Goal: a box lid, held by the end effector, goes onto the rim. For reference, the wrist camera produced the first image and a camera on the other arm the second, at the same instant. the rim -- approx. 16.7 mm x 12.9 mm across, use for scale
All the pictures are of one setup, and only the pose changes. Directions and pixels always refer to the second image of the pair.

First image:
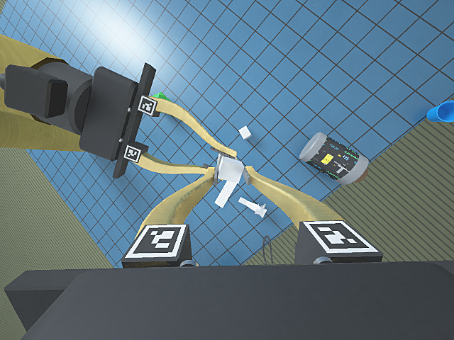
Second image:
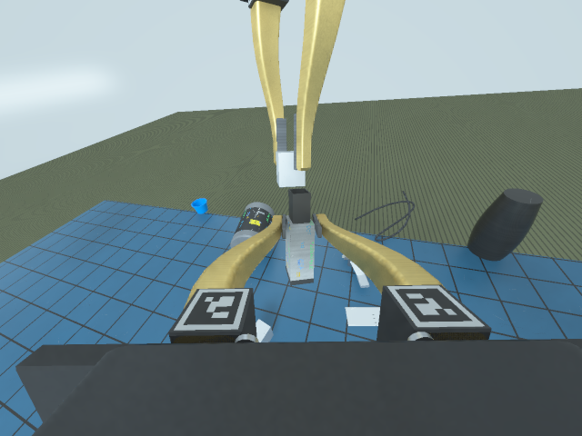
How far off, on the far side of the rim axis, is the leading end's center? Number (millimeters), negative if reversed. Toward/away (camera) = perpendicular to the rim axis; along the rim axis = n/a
-1.4
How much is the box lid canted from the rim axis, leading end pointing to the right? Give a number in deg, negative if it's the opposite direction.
0.0
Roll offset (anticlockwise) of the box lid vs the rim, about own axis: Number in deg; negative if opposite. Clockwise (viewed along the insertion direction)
-2.5
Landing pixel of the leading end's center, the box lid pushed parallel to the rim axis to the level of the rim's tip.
(290, 191)
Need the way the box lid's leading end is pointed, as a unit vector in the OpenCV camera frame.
[0.02, 0.95, 0.33]

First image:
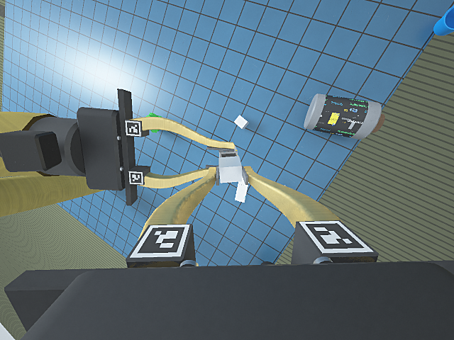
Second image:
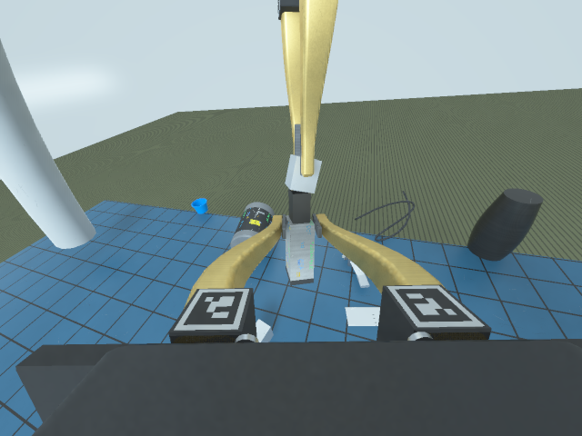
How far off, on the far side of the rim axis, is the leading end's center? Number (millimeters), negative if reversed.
-0.5
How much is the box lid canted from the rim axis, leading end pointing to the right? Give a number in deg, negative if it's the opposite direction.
-11.9
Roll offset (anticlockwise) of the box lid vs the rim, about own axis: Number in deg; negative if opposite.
-0.1
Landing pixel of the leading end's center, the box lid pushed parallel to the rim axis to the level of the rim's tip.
(298, 191)
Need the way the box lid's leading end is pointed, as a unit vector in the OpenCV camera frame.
[-0.19, 0.94, 0.29]

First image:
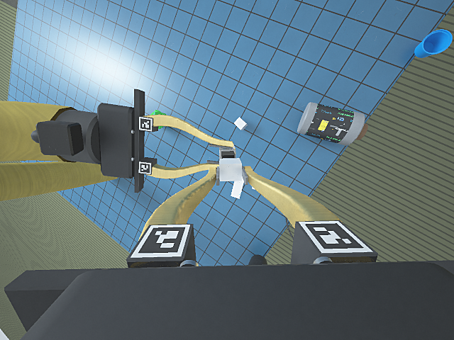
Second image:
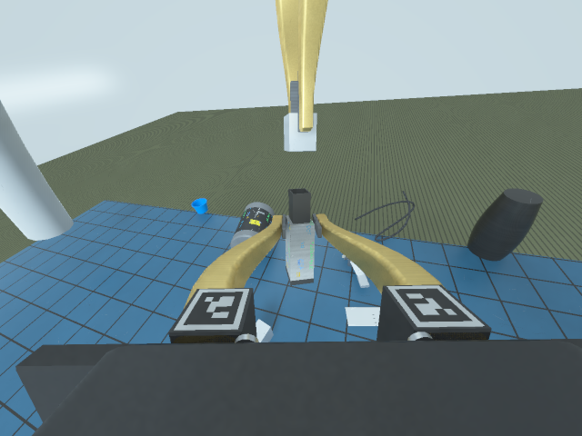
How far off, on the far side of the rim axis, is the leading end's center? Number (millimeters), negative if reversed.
0.0
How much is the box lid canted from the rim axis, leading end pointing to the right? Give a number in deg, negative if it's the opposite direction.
0.0
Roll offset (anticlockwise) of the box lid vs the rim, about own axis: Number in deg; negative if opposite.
0.0
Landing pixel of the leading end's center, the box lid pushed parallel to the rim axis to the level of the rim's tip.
(299, 191)
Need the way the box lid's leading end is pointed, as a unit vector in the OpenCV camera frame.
[0.02, 0.95, 0.33]

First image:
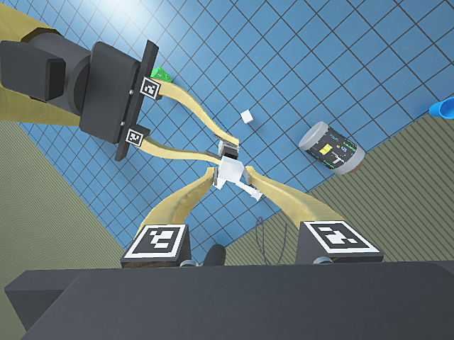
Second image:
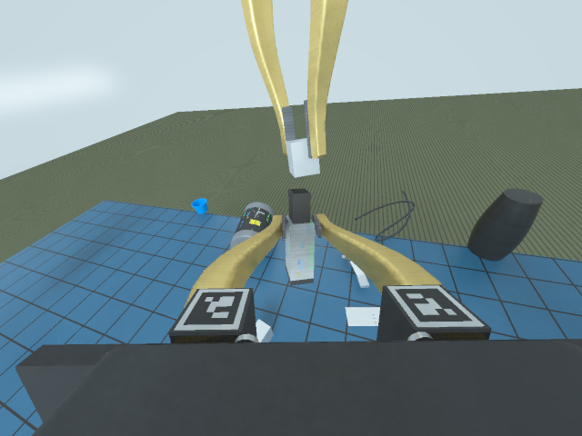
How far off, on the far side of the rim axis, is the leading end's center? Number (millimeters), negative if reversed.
+0.8
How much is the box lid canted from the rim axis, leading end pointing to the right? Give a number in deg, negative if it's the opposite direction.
+6.3
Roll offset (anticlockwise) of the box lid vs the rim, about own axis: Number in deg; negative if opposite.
-1.6
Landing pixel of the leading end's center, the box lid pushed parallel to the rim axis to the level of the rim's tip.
(303, 190)
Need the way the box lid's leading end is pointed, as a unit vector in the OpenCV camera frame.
[0.14, 0.91, 0.39]
